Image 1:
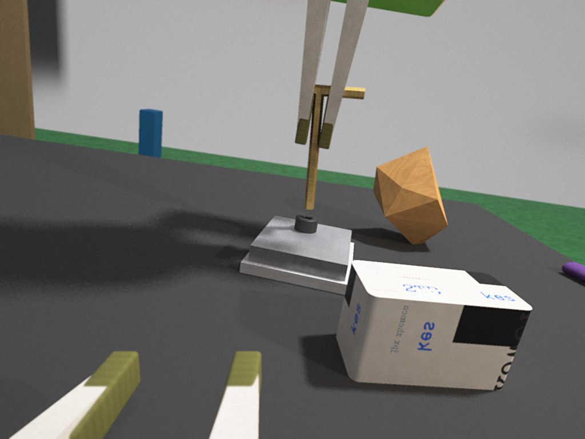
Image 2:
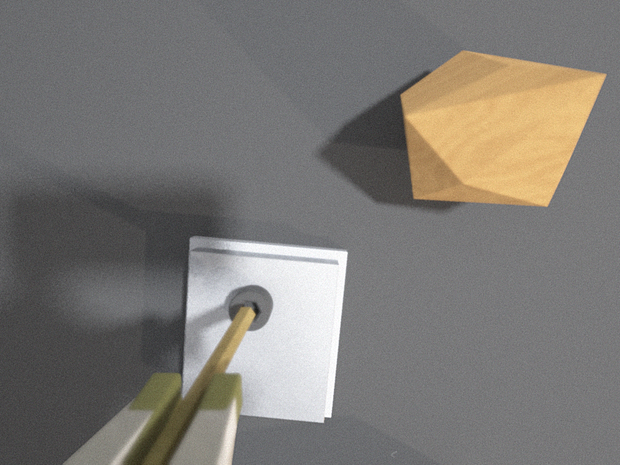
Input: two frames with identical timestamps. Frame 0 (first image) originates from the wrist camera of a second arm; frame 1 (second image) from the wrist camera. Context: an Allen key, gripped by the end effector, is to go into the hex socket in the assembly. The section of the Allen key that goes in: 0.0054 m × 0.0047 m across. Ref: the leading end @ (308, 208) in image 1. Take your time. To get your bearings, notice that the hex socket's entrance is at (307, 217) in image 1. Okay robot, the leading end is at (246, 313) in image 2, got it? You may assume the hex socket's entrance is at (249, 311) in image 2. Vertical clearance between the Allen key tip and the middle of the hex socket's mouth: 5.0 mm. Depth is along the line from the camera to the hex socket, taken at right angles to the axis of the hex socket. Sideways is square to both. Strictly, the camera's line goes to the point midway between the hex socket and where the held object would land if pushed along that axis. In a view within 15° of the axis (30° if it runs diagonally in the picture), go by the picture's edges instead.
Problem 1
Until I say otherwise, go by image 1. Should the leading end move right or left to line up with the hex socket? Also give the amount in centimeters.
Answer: left, 0.01 cm
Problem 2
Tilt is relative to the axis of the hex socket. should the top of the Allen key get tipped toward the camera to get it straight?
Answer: no
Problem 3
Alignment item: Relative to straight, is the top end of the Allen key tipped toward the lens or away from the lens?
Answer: The top end is tipped 6.7° toward the lens.
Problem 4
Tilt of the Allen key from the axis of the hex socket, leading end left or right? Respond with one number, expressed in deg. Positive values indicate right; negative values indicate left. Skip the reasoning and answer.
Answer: +3.9
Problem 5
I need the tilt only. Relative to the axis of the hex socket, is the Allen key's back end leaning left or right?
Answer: left
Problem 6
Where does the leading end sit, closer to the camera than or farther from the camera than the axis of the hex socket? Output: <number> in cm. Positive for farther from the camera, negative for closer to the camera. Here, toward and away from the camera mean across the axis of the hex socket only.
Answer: +0.08
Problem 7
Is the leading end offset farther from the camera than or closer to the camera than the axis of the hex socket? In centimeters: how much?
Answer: farther, 0.08 cm
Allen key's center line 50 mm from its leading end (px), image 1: (316, 118)
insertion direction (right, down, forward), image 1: [-0.14, 0.94, 0.30]
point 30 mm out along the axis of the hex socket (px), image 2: (226, 351)
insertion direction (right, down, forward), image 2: [0.03, -0.11, 0.99]
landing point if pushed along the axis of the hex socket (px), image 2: (249, 308)
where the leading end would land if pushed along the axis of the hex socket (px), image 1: (307, 216)
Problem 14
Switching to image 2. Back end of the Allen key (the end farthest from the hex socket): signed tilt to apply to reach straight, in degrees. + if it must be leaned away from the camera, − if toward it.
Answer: -7.8°
